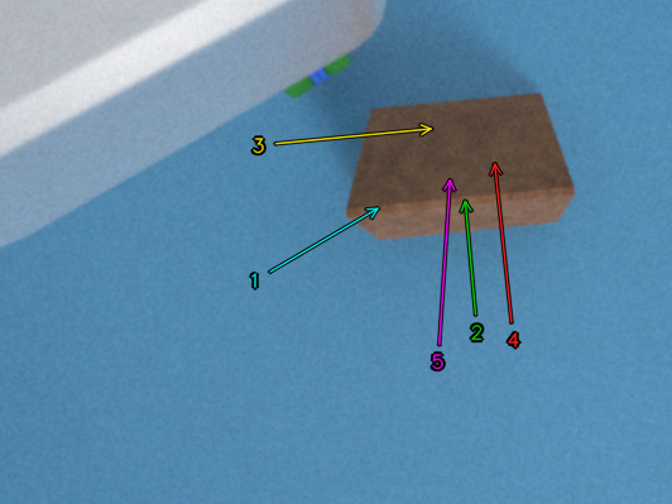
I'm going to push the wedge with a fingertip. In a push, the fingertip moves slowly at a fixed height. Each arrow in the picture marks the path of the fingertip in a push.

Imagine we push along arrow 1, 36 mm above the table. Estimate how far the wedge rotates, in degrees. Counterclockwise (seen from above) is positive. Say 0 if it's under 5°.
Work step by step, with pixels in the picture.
The push goes from (269, 271) to (377, 208).
In the picture, it goes mostly right.
The center of mass is at (462, 173). Projected to the push's height, it's at (458, 156).
The push's line passes through the center of mass.
Pushing right, through the center of mass, slides it with almost no turn.
Answer: 0
